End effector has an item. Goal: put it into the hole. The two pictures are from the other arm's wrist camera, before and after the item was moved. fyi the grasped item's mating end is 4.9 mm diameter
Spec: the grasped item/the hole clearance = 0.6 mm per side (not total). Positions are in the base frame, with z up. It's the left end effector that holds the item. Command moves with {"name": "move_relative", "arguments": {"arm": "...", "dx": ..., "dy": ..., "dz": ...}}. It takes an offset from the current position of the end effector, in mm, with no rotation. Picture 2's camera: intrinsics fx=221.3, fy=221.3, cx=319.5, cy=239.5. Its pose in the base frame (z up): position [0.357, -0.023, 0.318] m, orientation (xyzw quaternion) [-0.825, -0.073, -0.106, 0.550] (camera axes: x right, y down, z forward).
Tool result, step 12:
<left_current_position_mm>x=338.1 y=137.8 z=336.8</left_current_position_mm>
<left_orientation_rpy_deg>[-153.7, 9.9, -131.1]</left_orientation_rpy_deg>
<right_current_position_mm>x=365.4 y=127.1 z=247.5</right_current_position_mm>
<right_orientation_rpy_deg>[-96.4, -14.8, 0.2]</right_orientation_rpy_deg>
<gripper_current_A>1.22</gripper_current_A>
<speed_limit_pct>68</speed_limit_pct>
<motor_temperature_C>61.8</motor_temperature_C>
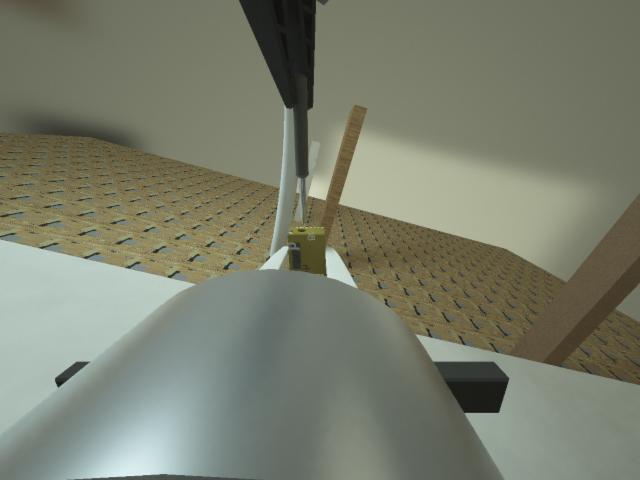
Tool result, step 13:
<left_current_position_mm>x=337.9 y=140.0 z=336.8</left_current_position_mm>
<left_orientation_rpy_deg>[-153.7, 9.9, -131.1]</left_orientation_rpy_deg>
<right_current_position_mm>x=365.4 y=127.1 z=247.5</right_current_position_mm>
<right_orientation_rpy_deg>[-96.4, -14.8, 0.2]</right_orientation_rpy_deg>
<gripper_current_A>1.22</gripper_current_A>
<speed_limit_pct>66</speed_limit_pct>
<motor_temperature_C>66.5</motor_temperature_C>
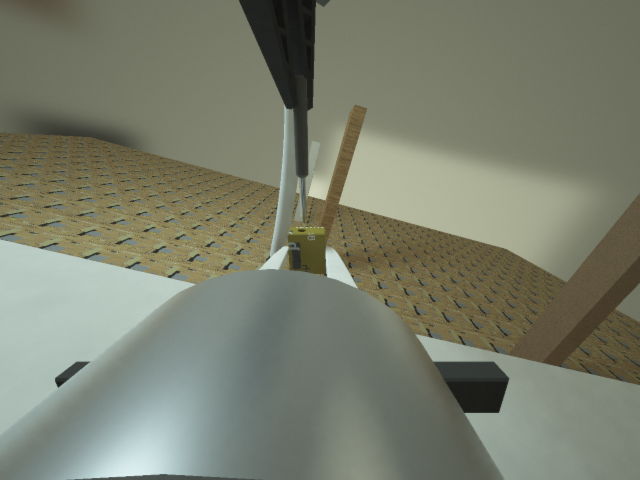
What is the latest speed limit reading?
66%
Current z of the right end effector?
247.5 mm
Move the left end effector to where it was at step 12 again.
{"name": "move_relative", "arguments": {"arm": "left", "dx": 0.2, "dy": -2.2, "dz": 0.0}}
